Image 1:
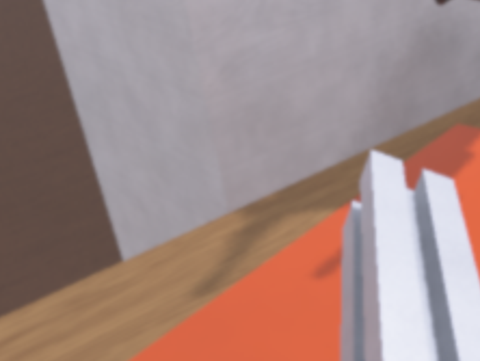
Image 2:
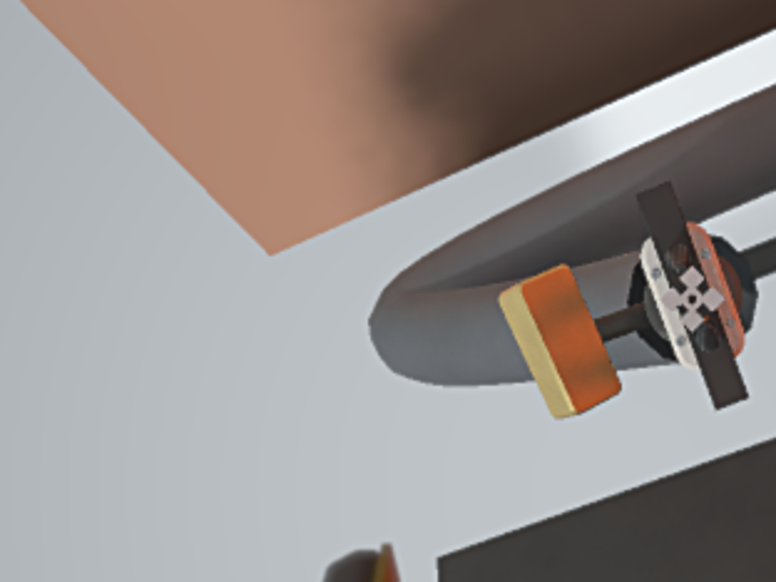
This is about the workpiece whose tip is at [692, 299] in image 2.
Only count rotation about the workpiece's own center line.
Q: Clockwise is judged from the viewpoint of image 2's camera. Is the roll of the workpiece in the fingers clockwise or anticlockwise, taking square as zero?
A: anticlockwise
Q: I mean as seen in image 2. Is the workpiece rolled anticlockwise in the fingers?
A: yes
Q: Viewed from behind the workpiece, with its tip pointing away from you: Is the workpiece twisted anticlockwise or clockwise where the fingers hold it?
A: clockwise
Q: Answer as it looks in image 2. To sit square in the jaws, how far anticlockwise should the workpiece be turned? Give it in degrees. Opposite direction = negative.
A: -24
